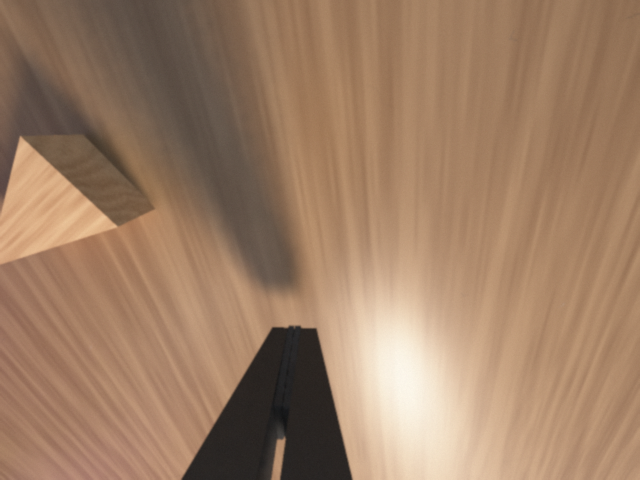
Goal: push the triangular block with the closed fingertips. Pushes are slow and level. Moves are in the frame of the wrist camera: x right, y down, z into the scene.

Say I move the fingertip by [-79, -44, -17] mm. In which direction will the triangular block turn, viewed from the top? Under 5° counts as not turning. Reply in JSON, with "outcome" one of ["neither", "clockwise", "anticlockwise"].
{"outcome": "clockwise"}
